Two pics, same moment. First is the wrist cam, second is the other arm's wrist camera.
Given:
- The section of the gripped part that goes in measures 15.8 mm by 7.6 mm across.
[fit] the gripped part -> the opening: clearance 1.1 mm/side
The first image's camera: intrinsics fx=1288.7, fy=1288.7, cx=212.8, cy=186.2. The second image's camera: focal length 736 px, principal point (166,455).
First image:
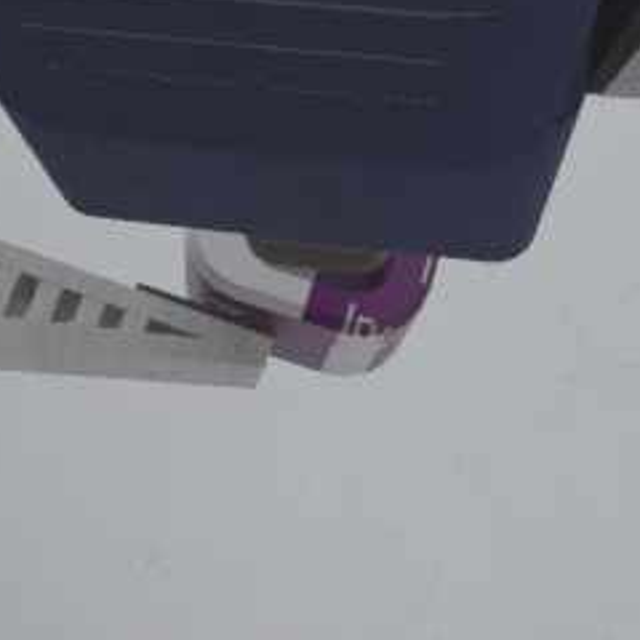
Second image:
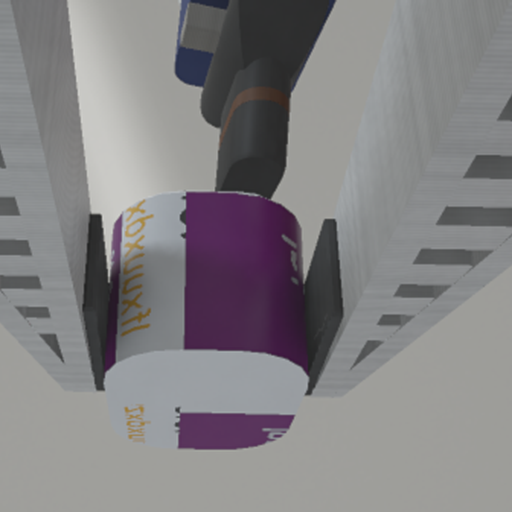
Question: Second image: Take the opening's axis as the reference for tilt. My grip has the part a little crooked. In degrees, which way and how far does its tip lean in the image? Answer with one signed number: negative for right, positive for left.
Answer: 5°

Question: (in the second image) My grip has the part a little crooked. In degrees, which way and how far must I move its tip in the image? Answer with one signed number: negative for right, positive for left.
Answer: -5°

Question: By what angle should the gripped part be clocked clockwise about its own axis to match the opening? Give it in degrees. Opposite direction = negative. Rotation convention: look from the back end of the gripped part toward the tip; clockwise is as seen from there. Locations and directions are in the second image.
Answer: 9

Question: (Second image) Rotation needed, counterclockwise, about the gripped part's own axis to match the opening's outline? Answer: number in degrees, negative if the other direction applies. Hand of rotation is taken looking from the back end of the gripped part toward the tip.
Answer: -9

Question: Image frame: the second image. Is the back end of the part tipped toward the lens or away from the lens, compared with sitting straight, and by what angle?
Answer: Toward the lens, 7°

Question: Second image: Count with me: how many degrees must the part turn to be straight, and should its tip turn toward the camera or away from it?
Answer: 7 degrees, toward the camera.

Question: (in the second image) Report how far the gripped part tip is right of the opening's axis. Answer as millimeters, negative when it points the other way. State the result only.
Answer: 4

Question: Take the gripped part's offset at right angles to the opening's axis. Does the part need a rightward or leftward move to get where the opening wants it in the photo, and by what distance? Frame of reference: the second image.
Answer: Leftward, 4 mm
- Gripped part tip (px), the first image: (318,237)
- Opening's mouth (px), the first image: (321,242)
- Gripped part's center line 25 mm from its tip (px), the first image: (305,151)
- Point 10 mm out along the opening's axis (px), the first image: (329,212)
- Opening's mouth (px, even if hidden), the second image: (219,265)
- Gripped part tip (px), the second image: (248,189)
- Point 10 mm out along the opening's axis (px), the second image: (219,203)
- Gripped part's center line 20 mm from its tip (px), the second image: (257,64)
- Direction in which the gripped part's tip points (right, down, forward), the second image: [-0.09, 0.97, -0.21]
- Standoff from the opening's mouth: 12 mm
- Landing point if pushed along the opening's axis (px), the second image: (249,264)
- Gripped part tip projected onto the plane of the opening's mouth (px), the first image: (308,271)

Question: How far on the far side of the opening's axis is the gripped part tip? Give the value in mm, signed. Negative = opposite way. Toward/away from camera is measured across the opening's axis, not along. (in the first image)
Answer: -4

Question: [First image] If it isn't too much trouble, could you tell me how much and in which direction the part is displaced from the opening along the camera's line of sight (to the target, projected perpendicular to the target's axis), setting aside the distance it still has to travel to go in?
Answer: 4 mm toward the camera
